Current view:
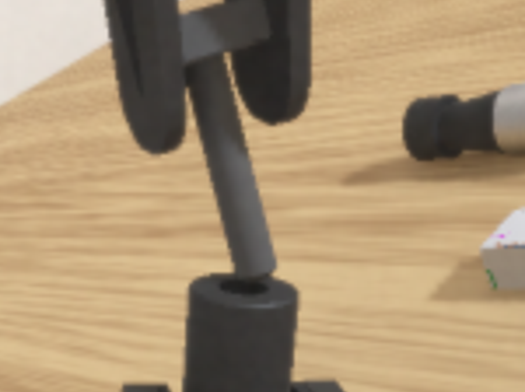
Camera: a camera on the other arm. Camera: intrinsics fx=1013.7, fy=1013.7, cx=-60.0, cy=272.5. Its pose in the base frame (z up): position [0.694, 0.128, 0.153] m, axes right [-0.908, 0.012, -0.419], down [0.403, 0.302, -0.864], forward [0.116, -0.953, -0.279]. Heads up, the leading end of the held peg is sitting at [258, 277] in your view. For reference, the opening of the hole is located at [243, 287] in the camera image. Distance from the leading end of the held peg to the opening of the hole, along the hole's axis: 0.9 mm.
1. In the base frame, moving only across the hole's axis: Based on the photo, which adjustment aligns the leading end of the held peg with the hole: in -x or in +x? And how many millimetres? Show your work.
Move right ≈ -1.8 mm, along [-0.87, 0.31, -0.38]
Move away from the camera ≈ -2.4 mm, along [-0.29, -0.95, -0.13]
x: -1.8 × -0.87 + -2.4 × -0.29 = 2.3 mm
Answer: +x, 2.3 mm
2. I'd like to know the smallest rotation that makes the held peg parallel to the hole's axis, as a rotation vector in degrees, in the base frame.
[-8, -16, -4]
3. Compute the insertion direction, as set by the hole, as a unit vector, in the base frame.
[0.40, 0.00, -0.92]
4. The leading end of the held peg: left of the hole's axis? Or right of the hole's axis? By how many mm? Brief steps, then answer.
Tip at [258, 277], hole at [243, 287]
Gap along the axis ≈ 0.9 mm
Pushed straight in, it lands at [257, 283]
Its miss has a component of 13.7 px right
Scale that way ≈ 7.68 px/mm
Offset = 13.7 / 7.68 = 1.8 mm
Answer: right, 1.8 mm
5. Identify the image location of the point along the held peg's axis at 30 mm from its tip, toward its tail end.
[203, 62]
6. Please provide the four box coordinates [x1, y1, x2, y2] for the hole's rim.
[218, 279, 269, 295]
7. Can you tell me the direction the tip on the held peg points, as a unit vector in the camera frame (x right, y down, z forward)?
[0.29, 0.95, 0.14]
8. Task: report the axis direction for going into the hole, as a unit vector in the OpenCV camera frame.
[0.02, 0.95, 0.30]
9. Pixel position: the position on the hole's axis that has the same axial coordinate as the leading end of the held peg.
[243, 281]
